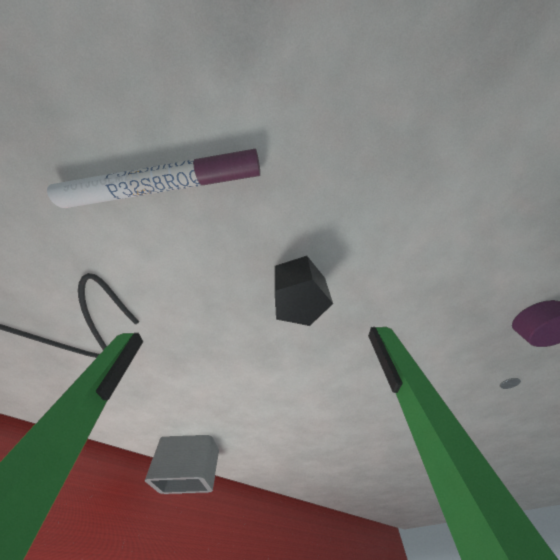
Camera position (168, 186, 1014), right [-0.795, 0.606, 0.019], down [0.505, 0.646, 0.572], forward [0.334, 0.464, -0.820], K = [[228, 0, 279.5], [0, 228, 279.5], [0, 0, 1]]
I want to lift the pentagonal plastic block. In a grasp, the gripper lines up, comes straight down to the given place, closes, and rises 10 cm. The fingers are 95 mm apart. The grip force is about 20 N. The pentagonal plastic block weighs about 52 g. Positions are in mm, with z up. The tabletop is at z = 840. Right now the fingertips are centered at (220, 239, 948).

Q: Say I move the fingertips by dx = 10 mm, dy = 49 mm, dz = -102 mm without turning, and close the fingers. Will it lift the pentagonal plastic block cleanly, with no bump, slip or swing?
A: Yes

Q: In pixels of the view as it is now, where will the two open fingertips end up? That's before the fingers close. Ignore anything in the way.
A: (238, 282) and (343, 279)

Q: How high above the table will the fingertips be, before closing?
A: 6 mm

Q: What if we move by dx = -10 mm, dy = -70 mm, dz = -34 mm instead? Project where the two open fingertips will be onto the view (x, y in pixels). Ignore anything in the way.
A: (38, 160) and (286, 156)

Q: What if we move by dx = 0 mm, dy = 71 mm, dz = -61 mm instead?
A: (259, 324) and (381, 321)
